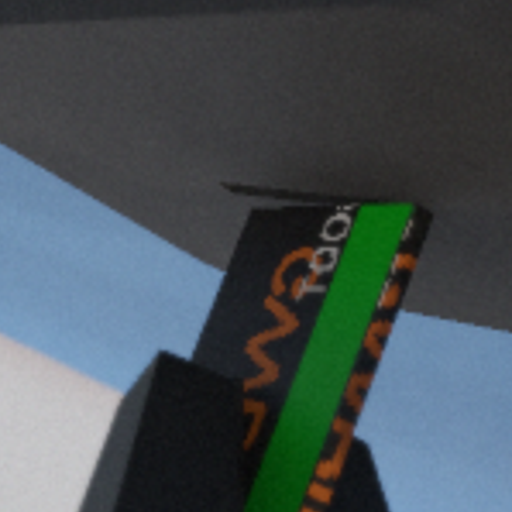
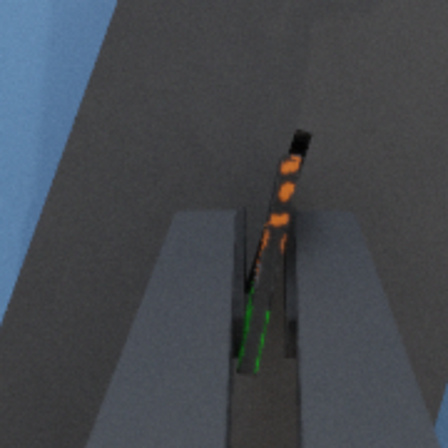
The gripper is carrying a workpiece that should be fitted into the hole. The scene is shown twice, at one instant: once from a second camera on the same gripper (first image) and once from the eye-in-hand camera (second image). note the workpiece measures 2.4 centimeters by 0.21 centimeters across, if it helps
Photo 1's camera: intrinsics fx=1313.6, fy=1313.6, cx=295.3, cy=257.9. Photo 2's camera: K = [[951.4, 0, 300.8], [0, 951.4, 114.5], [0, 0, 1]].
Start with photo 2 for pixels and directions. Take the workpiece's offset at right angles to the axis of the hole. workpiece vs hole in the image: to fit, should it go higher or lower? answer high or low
high
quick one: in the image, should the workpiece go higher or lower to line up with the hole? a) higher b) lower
a
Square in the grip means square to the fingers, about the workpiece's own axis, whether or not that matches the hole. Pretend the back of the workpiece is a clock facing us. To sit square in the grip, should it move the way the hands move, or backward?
It should move backward, 11.8°.
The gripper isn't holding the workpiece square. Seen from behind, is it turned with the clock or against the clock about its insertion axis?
It's turned with the clock.
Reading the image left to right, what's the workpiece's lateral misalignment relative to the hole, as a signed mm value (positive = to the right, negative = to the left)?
-1.5 mm
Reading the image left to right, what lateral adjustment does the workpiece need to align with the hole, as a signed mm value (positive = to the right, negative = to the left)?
+1.5 mm
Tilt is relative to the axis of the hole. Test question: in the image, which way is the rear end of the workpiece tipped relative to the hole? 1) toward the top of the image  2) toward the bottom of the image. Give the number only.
2
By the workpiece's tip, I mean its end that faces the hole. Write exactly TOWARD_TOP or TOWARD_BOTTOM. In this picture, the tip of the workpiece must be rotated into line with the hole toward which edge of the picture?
TOWARD_BOTTOM
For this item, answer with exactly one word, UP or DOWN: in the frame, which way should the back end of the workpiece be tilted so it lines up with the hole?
UP
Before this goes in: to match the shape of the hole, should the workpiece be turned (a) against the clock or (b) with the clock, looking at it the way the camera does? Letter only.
b
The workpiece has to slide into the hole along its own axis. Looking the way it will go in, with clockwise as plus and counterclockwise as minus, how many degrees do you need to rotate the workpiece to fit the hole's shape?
+6.0°
